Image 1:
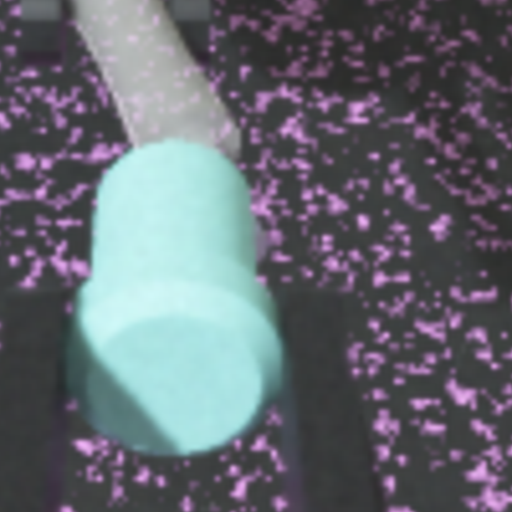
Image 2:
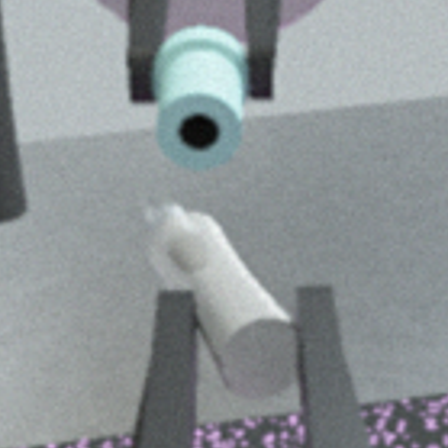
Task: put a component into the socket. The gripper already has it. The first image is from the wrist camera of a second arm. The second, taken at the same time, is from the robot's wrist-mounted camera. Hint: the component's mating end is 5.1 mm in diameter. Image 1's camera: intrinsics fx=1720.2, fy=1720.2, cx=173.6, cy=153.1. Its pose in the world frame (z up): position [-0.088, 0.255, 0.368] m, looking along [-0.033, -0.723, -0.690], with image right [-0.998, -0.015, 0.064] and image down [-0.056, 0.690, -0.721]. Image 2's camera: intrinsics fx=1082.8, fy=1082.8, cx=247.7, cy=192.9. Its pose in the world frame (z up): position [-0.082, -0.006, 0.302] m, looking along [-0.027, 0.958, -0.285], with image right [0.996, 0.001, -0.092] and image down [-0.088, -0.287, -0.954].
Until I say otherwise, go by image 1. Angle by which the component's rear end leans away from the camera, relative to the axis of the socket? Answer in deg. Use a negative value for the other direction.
-9
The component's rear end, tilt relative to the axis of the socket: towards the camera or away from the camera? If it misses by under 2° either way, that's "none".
towards
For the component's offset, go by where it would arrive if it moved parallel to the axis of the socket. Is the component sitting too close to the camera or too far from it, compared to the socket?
Too far
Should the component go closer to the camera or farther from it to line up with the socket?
Closer
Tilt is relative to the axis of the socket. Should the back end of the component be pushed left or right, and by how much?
Right, 17°
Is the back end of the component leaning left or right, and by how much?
Left, 17°
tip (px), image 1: (242, 251)
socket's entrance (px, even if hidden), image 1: (174, 208)
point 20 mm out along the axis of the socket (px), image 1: (174, 95)
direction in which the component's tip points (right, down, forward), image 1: [0.30, 0.60, -0.74]
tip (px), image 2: (159, 208)
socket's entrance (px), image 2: (199, 132)
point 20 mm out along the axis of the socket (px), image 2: (196, 198)
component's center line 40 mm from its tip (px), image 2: (243, 329)
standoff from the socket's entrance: 7.1 mm
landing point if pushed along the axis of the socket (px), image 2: (161, 185)
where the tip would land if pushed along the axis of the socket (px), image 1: (245, 296)
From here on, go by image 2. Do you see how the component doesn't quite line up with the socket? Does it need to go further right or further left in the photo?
It needs to go further right.
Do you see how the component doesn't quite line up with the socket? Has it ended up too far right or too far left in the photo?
It's ended up too far left.
